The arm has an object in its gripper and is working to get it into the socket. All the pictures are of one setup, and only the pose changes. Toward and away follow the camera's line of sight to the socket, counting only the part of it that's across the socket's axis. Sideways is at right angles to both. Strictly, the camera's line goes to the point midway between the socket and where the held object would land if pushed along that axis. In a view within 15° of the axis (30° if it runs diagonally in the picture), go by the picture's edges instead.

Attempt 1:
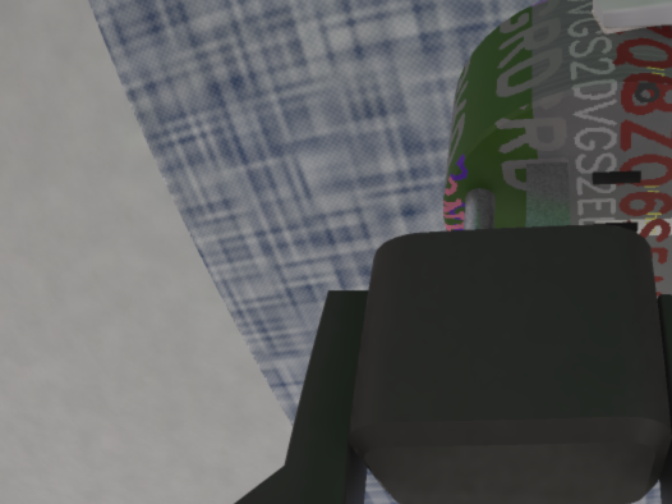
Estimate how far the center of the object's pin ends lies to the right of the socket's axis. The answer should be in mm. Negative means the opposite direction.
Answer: -11.0
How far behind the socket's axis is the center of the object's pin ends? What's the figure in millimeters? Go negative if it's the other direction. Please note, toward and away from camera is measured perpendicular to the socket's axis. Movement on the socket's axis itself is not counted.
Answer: -3.4
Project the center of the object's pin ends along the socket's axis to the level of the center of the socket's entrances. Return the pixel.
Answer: (517, 192)

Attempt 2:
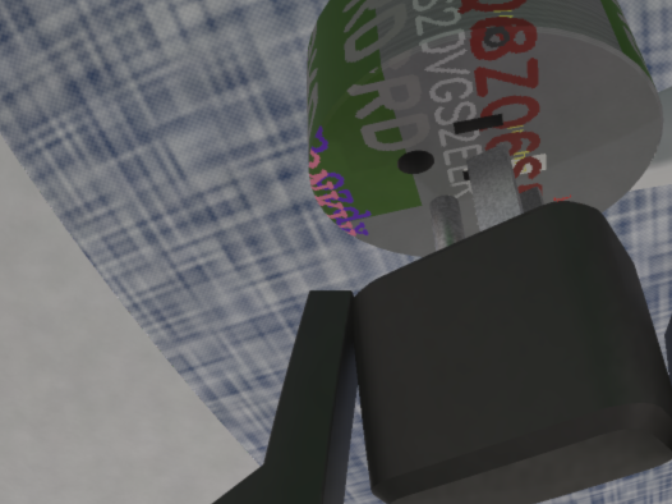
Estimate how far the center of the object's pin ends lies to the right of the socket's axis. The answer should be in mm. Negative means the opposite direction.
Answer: 2.8
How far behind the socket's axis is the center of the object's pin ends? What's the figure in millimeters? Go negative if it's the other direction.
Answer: 0.7
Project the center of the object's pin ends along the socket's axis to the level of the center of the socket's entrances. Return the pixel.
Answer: (468, 154)

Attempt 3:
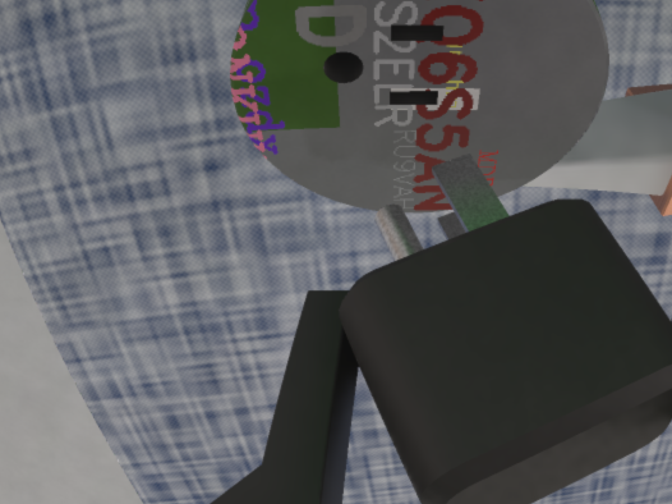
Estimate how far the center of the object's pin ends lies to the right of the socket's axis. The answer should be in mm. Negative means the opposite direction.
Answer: 6.1
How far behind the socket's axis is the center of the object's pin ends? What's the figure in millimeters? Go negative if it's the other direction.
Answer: 16.2
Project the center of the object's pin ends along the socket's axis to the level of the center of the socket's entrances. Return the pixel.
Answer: (420, 141)

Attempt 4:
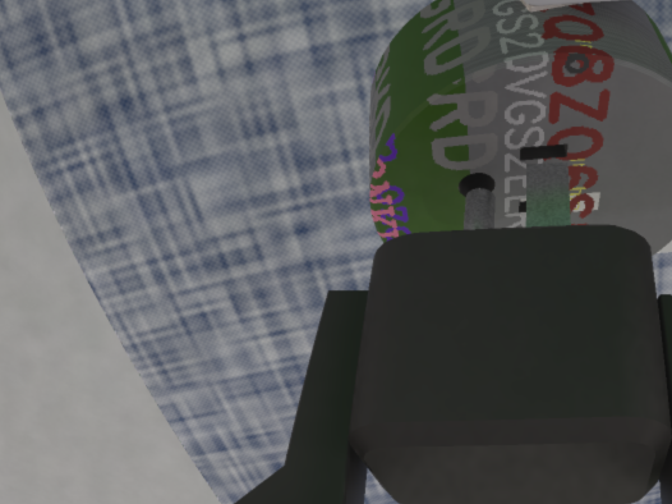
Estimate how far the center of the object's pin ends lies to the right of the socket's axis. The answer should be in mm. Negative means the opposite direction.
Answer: 0.4
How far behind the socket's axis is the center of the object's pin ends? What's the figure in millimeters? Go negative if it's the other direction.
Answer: -1.7
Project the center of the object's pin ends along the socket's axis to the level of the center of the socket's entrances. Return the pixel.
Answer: (513, 174)

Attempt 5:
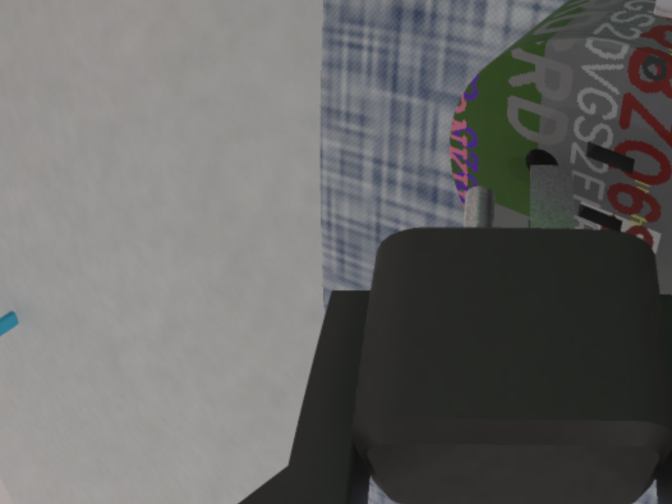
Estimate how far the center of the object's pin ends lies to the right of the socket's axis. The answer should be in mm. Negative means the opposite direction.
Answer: -5.4
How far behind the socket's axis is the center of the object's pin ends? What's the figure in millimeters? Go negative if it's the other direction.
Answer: 6.7
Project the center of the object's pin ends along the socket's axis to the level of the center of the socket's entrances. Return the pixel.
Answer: (530, 178)

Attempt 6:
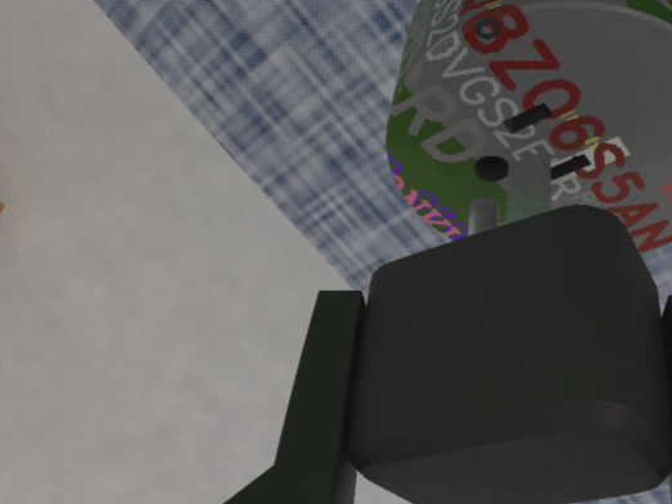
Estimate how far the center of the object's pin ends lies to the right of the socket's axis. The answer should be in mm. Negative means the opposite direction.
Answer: -0.6
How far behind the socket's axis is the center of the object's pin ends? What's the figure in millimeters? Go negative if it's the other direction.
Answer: 2.2
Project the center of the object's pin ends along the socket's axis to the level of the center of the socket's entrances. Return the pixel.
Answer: (517, 164)

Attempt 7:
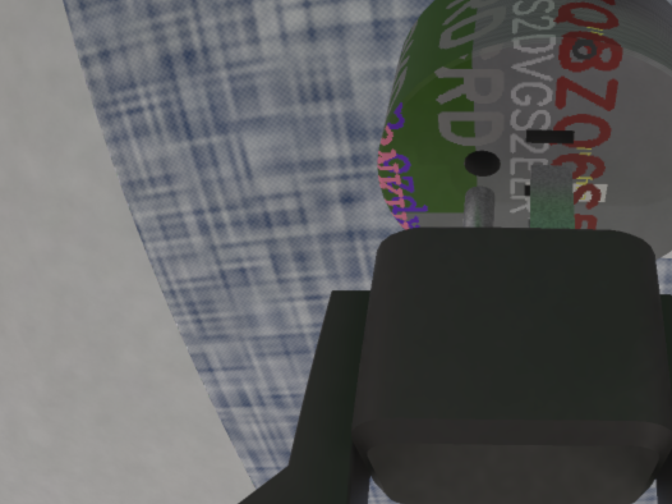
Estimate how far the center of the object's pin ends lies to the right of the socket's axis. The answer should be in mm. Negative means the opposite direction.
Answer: 0.0
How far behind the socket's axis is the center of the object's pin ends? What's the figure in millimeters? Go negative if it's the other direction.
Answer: 0.0
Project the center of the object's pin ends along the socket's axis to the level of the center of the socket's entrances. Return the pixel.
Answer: (517, 164)

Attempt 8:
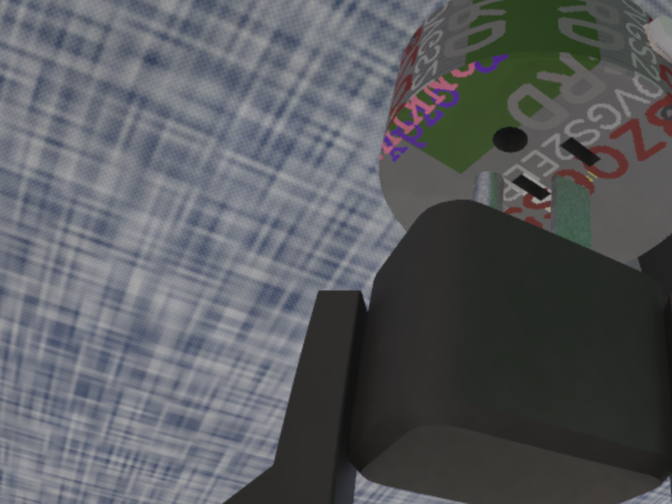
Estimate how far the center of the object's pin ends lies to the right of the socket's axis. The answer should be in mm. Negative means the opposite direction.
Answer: -2.2
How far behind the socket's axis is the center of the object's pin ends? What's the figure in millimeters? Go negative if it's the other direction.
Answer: -4.7
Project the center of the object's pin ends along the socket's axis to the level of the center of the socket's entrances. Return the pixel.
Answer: (522, 136)
